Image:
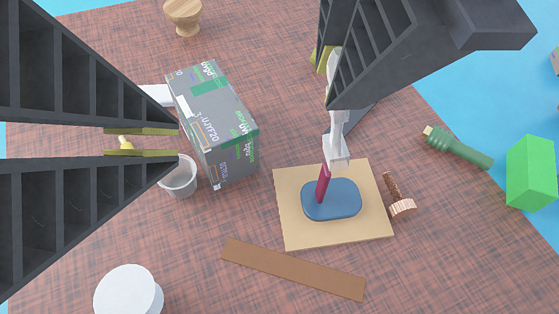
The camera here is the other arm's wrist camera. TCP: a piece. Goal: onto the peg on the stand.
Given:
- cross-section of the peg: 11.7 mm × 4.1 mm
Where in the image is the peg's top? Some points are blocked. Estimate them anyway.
[327, 168]
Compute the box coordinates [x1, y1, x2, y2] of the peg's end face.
[324, 162, 329, 175]
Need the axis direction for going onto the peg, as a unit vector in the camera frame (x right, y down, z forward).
[-0.04, 0.53, 0.84]
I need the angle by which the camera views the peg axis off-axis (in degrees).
32°
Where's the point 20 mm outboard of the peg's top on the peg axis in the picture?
[332, 152]
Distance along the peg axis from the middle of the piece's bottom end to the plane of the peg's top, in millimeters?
15 mm
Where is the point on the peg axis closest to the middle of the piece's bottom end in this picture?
[330, 156]
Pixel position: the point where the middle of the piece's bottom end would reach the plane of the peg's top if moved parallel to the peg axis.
[331, 169]
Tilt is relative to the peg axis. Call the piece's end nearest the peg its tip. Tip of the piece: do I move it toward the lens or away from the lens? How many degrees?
Away from the lens, 2°
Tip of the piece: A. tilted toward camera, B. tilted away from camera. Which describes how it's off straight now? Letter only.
A
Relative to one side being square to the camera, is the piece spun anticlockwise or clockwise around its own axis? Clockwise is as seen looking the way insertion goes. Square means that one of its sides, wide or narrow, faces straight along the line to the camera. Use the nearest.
anticlockwise
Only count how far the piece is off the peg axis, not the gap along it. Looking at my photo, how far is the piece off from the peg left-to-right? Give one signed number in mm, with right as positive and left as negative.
+3 mm
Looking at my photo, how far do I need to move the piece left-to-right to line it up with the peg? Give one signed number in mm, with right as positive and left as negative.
-3 mm
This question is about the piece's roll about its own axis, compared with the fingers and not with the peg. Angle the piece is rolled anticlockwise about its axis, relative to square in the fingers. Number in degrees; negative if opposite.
1
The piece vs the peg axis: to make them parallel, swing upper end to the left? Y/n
no
